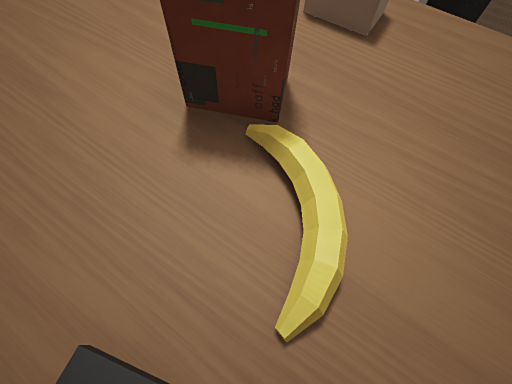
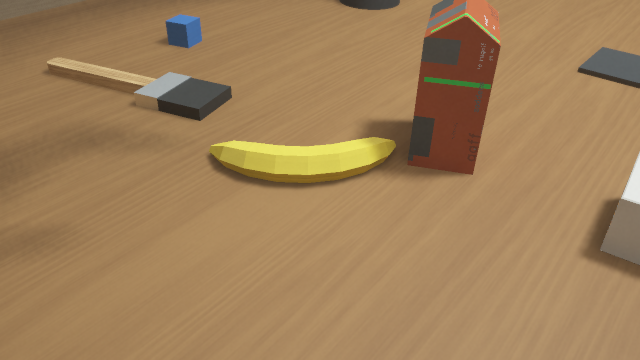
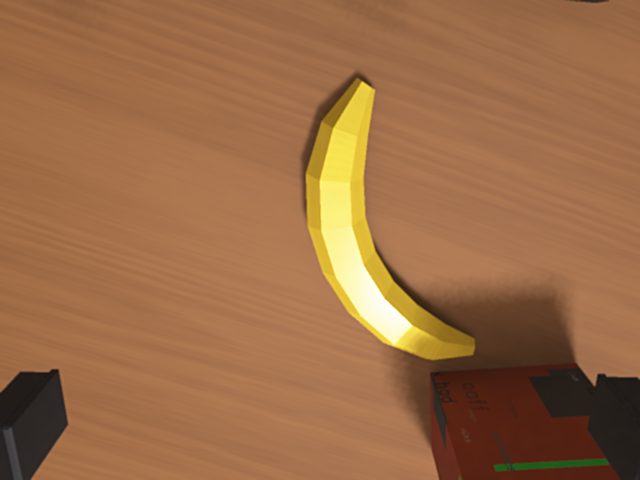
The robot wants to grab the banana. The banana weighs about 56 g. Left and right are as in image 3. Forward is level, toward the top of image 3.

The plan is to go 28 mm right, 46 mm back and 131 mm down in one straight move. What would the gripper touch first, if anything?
Nothing
